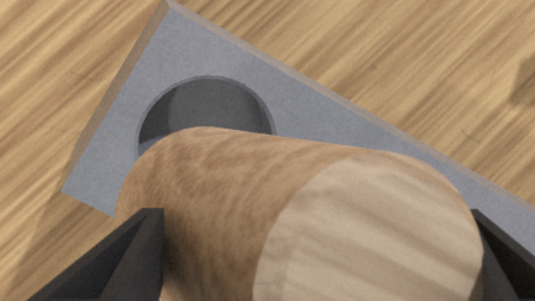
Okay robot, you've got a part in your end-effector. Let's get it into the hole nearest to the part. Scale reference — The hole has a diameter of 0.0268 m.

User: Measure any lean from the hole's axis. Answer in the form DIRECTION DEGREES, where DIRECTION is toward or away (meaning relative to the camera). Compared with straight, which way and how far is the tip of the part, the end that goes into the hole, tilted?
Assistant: away 5
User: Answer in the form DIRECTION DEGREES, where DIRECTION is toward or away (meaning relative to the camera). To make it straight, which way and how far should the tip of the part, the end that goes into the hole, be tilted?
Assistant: toward 5
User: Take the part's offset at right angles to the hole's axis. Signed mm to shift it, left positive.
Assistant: -4.6 mm
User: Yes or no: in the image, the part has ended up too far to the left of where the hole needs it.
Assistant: Yes
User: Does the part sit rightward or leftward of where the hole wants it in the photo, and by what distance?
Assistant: Leftward, 4.6 mm
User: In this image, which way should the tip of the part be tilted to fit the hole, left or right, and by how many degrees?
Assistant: Right, 17 degrees
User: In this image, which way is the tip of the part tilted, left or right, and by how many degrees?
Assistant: Left, 17 degrees
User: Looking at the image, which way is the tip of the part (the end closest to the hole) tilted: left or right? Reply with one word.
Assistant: left
